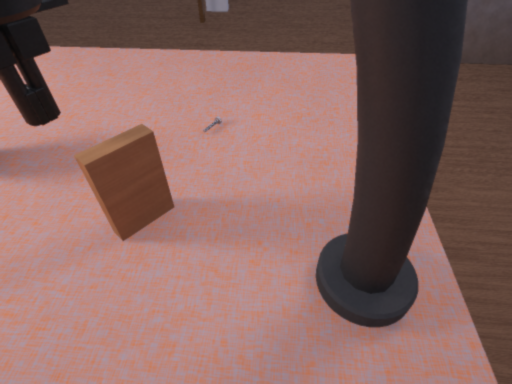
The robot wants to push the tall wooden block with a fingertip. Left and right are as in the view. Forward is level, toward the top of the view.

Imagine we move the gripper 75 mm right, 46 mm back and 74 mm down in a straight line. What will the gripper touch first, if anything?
The tall wooden block
